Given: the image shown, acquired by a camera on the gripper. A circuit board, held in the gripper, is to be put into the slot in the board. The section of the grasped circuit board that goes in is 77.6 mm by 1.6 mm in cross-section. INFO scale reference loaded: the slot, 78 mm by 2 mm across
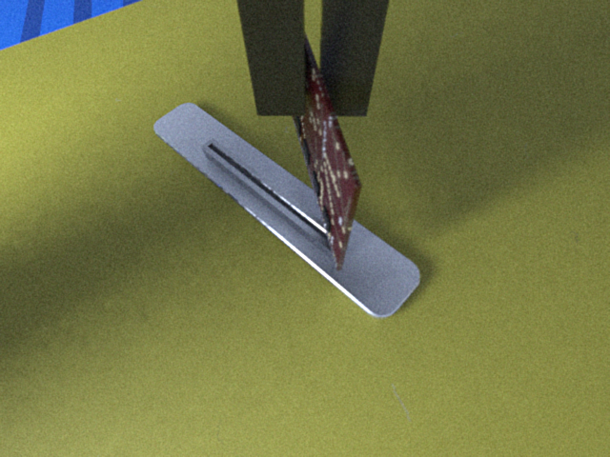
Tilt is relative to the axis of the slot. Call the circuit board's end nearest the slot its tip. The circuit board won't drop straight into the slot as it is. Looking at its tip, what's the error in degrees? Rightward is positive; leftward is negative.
-4°
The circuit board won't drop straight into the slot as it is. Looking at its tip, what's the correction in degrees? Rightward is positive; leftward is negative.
+4°
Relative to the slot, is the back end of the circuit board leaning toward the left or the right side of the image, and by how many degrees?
Toward the right side, 4 degrees
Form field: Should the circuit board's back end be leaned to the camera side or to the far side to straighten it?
The back end should be leaned 5° to the far side.
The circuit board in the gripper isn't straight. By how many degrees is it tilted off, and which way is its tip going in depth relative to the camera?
5°, tip away from the camera
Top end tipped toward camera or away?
toward
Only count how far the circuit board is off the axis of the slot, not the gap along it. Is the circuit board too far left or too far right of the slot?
right
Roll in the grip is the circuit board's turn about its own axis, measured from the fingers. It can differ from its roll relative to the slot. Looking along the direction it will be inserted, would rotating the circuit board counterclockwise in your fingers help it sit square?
No
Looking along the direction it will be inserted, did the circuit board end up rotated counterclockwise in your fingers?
Yes
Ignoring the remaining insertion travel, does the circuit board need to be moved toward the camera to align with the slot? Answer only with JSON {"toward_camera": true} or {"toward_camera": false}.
{"toward_camera": false}
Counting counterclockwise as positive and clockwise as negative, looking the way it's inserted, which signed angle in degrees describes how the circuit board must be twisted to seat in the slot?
32°
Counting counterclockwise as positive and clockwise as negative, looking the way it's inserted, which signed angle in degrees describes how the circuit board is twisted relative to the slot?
-32°
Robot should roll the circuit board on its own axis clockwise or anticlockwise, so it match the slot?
anticlockwise
